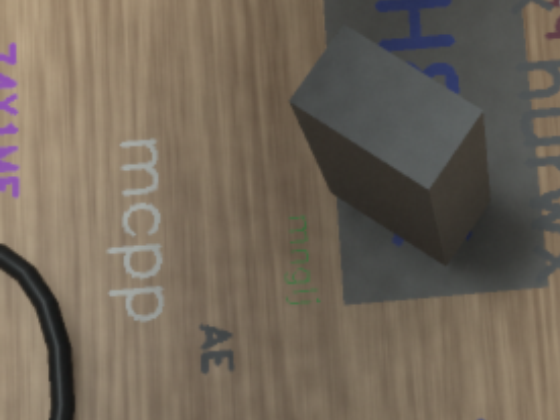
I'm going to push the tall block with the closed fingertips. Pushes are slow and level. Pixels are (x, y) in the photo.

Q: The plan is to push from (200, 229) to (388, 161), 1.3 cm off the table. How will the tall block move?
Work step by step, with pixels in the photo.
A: In the photo, it goes mostly right.
The center of mass is at (399, 155). Projected to the push's height, it's at (407, 185).
The push's line passes above the center of mass.
Pushing right, above the center of mass, turns it clockwise.
Answer: It slides, and turns clockwise by about 35° (seen from above).
